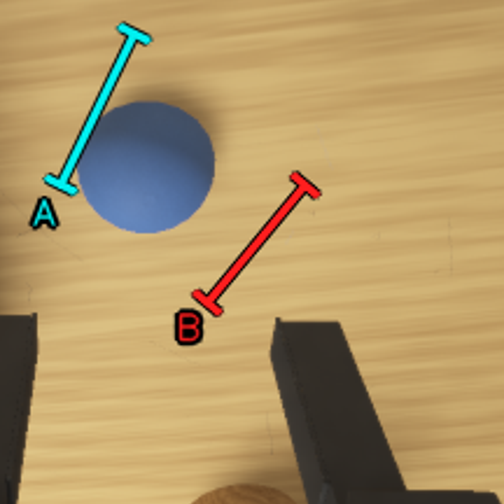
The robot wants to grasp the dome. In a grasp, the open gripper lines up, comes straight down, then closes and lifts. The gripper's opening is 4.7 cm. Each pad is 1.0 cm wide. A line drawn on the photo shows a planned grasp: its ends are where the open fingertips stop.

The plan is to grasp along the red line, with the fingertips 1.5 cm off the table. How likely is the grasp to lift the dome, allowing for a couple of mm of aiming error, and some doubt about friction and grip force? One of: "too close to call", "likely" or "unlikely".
unlikely
